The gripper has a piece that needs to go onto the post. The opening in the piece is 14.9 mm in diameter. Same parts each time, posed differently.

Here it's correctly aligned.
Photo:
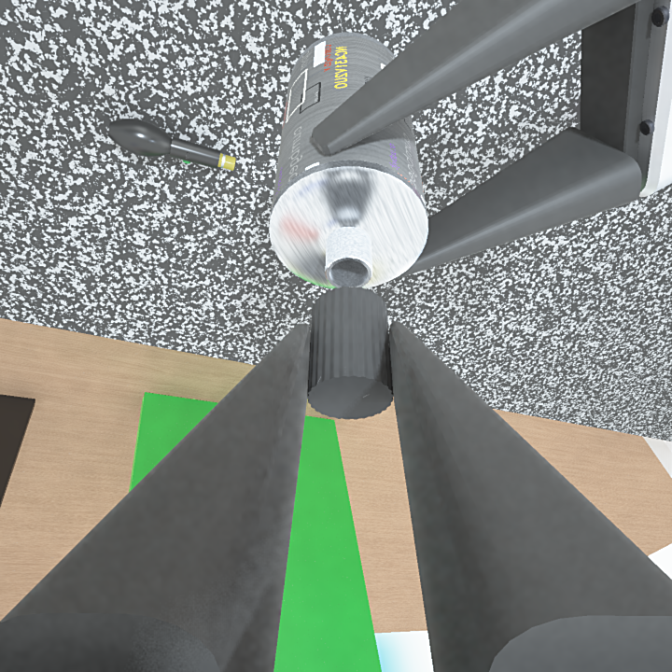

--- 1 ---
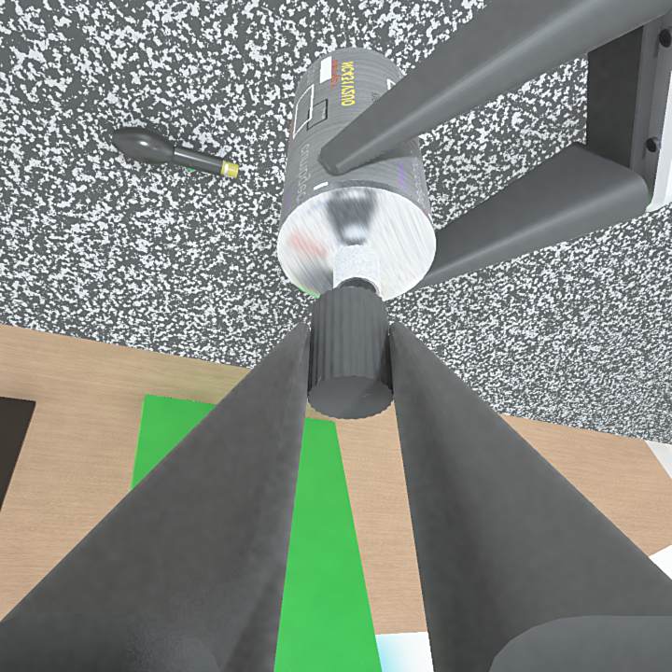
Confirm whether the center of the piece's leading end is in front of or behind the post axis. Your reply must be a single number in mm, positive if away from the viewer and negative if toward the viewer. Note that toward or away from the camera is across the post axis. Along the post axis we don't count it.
-4
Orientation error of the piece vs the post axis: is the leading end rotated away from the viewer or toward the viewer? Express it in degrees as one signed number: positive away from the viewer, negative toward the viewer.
0.3
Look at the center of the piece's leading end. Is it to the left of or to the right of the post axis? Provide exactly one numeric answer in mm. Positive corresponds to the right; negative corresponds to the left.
-2
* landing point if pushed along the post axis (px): [348, 284]

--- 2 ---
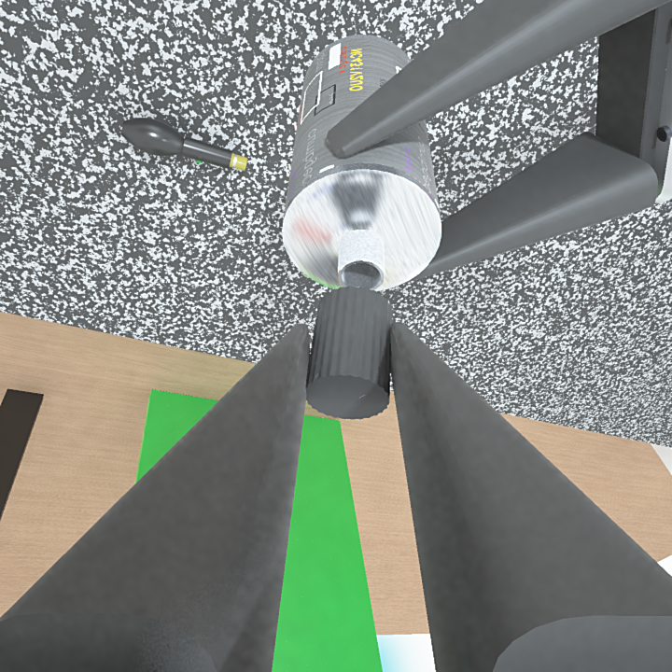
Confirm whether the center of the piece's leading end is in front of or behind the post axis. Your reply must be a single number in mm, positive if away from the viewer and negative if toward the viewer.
0
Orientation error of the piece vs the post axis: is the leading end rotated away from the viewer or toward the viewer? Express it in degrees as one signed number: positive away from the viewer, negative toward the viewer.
0.4
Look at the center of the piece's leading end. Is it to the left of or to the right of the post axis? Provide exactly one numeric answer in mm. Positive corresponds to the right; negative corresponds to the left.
-2
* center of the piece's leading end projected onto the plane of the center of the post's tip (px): [355, 276]

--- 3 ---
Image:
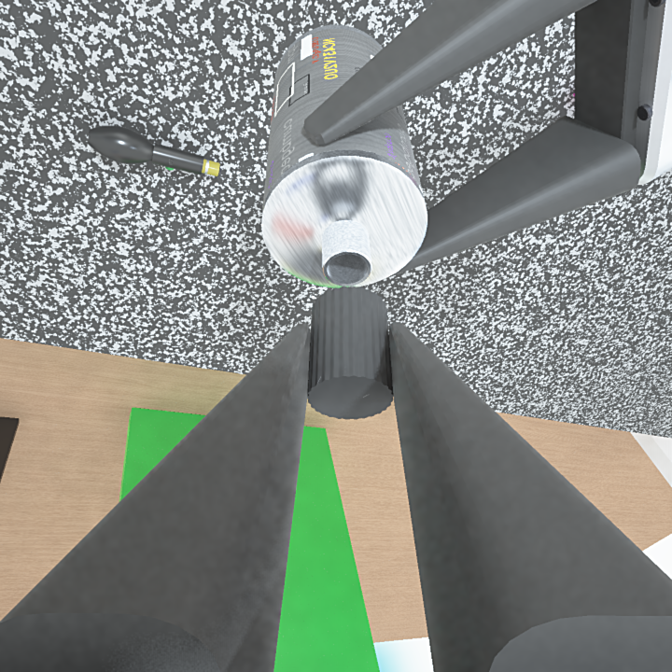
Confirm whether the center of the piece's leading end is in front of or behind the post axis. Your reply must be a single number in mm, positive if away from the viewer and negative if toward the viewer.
6
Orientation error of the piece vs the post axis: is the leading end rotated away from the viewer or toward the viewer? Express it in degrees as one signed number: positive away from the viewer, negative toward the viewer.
-0.8
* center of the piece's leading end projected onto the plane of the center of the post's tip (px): [347, 284]

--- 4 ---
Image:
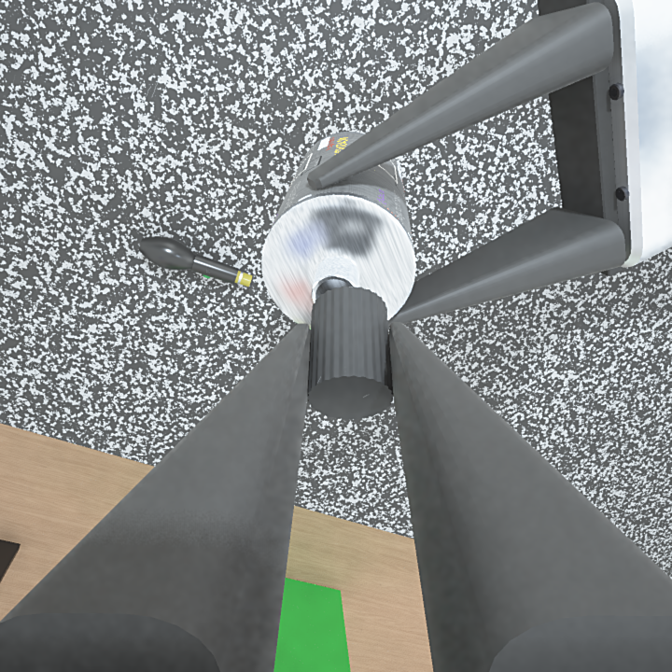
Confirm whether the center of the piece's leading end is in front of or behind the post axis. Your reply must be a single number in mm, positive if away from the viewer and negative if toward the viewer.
-1
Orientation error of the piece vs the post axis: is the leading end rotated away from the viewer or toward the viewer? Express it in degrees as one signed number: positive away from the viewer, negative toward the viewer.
-18.4
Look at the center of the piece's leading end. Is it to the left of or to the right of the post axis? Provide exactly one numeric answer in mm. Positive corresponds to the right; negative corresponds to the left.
5
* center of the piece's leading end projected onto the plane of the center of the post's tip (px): [350, 294]

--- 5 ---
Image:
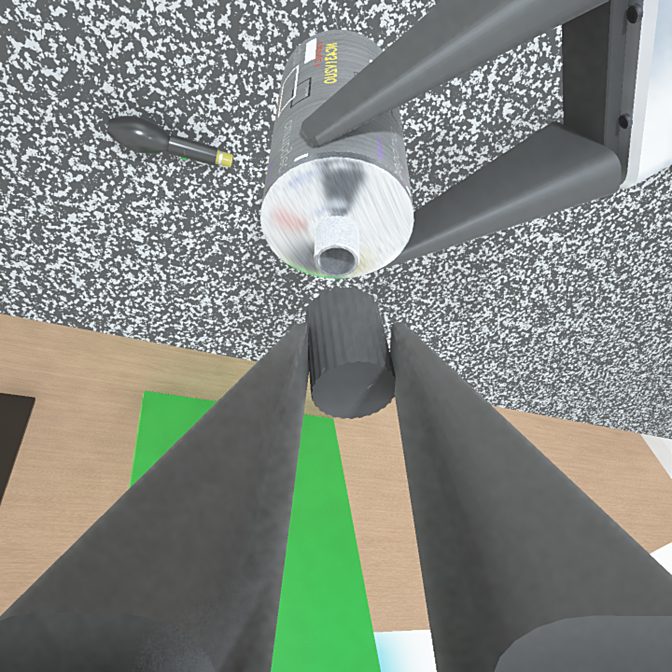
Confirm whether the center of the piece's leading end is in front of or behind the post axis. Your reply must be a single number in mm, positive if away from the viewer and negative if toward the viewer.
0
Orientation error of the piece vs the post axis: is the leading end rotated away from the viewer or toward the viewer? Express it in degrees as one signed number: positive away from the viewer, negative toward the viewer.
9.5
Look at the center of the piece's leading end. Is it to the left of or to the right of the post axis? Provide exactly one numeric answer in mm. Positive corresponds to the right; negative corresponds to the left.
2
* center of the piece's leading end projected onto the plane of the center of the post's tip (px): [342, 261]

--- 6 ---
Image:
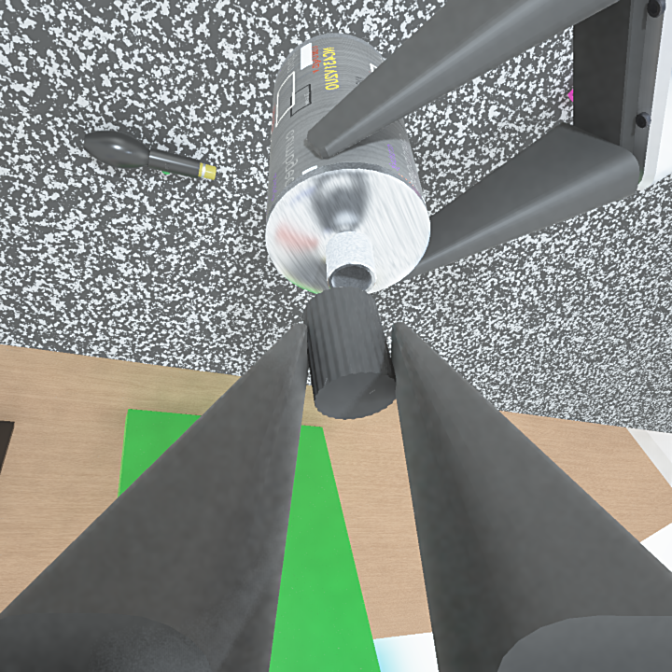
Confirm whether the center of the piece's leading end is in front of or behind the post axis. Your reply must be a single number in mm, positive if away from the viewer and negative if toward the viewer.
3
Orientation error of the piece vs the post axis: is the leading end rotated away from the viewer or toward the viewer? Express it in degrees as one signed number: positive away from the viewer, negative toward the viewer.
0.8
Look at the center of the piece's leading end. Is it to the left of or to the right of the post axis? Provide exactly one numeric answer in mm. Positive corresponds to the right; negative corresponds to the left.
-4
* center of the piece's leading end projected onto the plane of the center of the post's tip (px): [337, 289]
